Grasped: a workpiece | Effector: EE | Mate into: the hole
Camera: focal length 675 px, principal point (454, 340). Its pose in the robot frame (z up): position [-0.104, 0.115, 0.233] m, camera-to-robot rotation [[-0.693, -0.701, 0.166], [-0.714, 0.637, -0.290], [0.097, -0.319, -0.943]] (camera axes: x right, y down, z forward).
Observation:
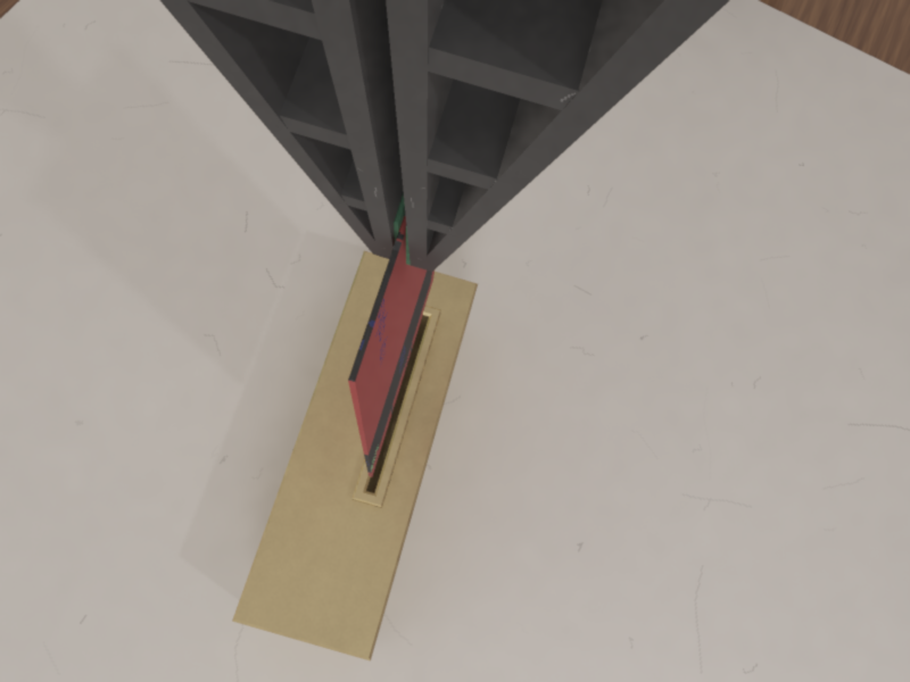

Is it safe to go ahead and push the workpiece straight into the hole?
Yes. It's lined up and straight, so guide it straight in.

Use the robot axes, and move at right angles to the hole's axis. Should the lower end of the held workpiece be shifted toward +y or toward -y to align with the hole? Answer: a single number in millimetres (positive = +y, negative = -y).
0

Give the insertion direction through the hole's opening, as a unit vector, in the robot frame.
[0.00, 0.00, -1.00]

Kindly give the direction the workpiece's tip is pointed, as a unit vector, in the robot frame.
[-0.01, 0.00, -1.00]

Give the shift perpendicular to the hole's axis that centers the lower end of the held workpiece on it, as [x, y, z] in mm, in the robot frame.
[0.4, 0.1, 0.0]

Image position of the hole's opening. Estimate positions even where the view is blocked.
(399, 399)

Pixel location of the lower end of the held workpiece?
(402, 373)

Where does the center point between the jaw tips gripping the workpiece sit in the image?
(409, 242)

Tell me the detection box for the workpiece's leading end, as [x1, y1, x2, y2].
[370, 284, 431, 471]

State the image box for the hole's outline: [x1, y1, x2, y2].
[365, 313, 429, 493]

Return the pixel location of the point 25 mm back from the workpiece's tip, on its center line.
(404, 341)

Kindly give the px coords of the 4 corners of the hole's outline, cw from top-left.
(421, 313), (429, 315), (374, 493), (365, 490)

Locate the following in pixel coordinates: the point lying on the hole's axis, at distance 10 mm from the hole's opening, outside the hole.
(399, 390)

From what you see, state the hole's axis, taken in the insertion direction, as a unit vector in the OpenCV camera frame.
[-0.10, 0.32, 0.94]

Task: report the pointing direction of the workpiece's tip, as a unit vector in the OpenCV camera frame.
[-0.09, 0.32, 0.94]

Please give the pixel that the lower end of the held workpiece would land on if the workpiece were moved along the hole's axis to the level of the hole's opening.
(400, 399)

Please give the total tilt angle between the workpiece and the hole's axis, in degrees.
0
